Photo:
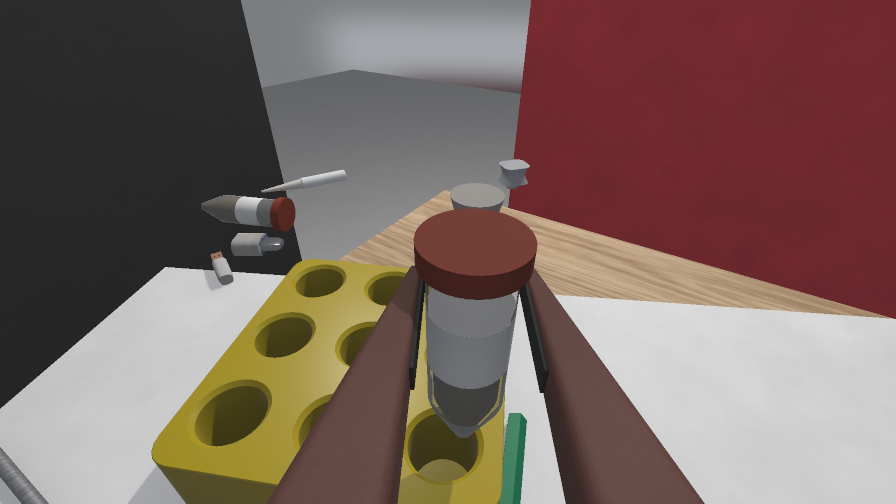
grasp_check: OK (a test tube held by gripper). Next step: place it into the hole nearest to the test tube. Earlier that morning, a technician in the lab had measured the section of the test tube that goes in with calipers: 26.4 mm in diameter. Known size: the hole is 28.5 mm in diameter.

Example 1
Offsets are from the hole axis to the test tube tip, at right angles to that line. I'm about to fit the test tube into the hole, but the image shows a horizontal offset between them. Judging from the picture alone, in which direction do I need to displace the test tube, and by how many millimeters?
Left, 7.6 mm.
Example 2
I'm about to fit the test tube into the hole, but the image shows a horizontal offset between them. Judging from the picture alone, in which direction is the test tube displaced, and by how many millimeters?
Right, 7.6 mm.
